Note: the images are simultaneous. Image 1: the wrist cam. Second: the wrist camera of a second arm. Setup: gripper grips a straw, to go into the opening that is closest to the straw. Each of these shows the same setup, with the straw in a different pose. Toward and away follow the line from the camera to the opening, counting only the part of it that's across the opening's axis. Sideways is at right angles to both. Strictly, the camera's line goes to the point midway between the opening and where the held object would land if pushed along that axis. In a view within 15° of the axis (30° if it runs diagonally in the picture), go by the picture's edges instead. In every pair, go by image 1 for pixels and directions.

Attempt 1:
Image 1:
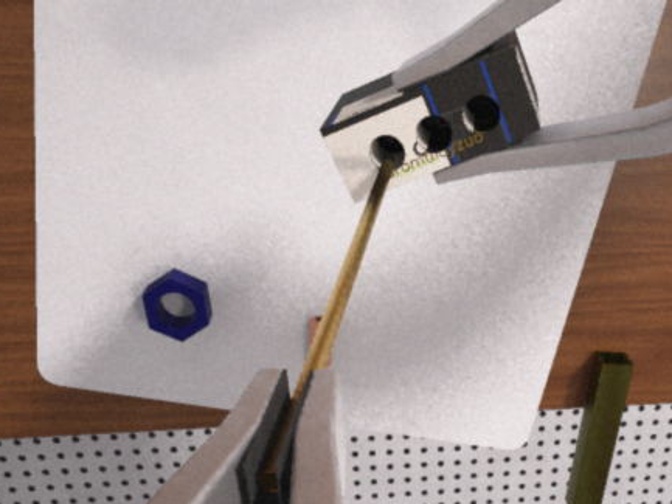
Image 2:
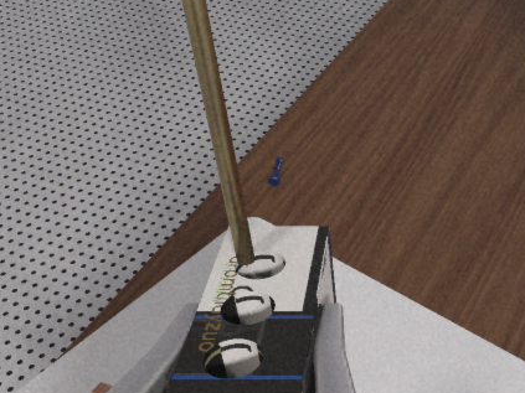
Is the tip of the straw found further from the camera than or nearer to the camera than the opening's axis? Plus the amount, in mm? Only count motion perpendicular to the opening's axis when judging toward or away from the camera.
Further, 3.5 mm

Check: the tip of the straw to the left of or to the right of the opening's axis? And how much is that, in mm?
Right, 1.4 mm
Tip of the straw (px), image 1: x=387, y=165
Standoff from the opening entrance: 0.1 mm

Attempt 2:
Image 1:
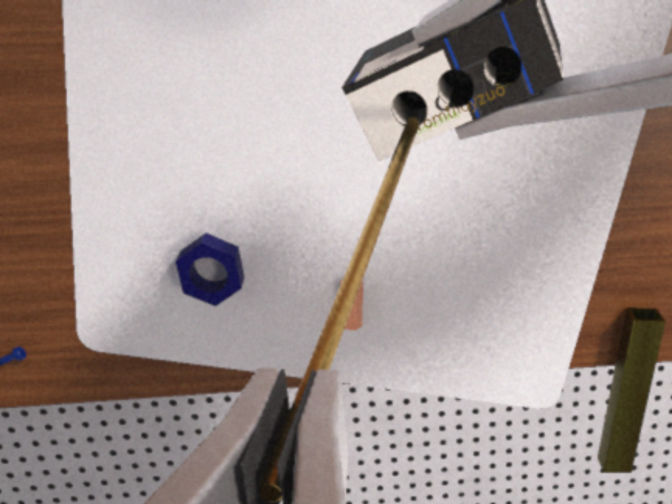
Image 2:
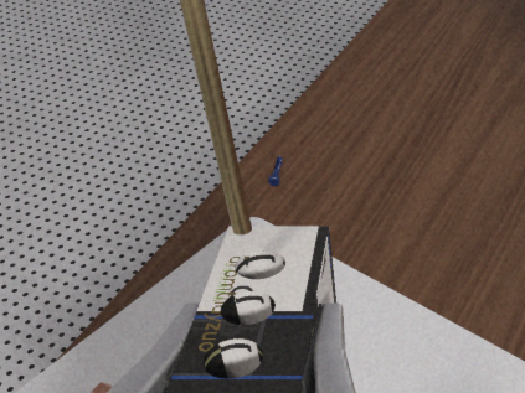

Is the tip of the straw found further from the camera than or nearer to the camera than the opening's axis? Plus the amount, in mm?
Further, 0.4 mm

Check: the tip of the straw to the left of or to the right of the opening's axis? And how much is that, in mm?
Right, 2.4 mm
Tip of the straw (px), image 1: x=412, y=124
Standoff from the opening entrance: 9.8 mm

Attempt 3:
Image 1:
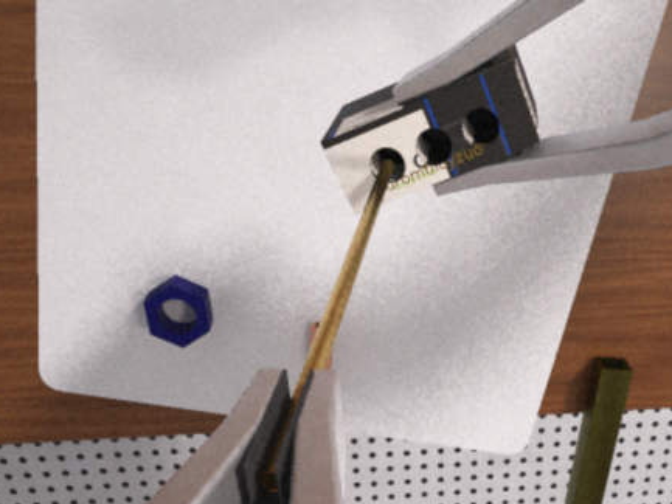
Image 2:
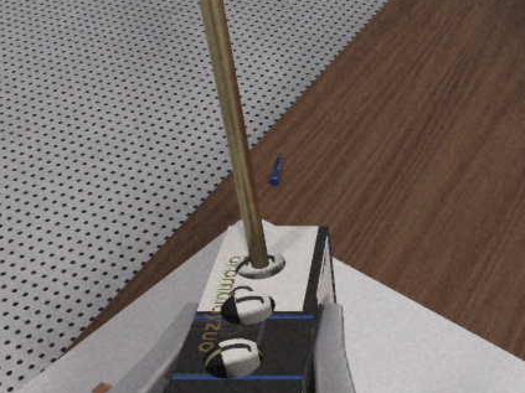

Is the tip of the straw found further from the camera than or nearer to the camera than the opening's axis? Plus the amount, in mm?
0.0 mm

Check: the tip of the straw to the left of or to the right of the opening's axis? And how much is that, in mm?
0.0 mm
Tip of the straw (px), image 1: x=387, y=165
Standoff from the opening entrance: 0.1 mm
